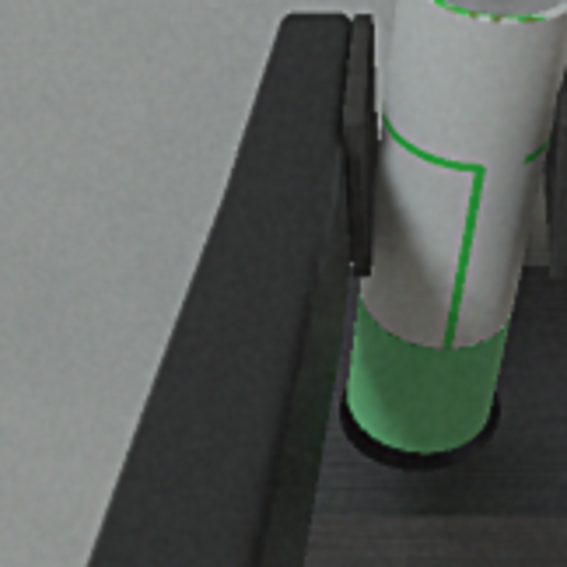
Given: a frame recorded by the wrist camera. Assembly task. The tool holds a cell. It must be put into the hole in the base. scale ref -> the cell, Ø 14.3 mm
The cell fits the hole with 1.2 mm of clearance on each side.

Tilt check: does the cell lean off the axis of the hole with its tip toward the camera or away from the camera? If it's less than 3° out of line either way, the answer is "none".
none
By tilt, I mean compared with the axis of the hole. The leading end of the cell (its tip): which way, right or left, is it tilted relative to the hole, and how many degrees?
Left, 7.6°
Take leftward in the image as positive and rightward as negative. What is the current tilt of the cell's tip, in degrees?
7.6°
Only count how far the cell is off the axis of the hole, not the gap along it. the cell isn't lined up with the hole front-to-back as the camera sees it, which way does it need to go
back, away from the camera
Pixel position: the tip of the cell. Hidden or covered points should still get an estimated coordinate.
(418, 400)
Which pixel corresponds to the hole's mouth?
(419, 409)
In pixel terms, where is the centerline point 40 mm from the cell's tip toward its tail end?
(475, 72)
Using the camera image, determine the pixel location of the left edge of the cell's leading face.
(347, 395)
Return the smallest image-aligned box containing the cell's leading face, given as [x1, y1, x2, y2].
[347, 349, 488, 455]
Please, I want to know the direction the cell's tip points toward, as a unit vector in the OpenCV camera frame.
[-0.13, 0.77, 0.62]
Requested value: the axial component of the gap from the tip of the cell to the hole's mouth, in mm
4.0 mm
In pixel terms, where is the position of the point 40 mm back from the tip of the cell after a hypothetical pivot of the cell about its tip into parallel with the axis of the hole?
(410, 68)
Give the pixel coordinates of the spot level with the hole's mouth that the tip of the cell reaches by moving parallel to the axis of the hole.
(419, 427)
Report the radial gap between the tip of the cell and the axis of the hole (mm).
2.5 mm
